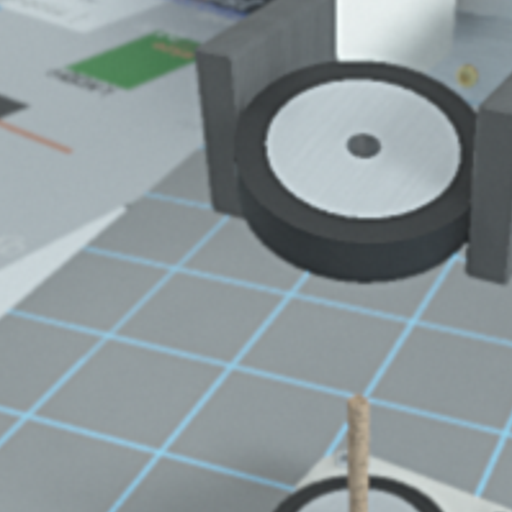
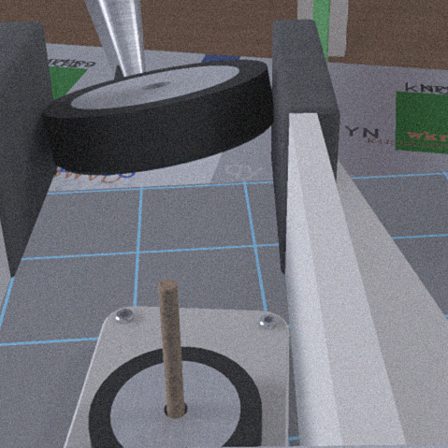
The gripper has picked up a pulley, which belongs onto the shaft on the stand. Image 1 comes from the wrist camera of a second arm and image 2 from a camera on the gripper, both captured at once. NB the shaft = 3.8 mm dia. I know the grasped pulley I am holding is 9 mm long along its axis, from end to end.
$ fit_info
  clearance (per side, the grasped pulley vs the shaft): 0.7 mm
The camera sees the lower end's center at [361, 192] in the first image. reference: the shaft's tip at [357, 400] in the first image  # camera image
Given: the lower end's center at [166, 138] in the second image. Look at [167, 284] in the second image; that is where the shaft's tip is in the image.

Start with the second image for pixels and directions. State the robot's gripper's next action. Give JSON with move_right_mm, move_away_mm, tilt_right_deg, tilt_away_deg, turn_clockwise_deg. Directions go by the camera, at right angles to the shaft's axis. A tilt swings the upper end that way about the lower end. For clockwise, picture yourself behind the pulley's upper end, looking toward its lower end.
{"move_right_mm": -1.4, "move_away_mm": 5.8, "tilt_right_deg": 8, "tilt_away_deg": -16, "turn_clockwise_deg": 0}
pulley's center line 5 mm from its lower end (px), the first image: [362, 167]
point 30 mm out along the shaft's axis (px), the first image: [357, 243]
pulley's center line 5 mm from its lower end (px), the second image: [160, 109]
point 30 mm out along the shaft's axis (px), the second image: [159, 149]
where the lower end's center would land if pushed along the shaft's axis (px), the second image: [176, 303]
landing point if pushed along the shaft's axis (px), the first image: [361, 379]
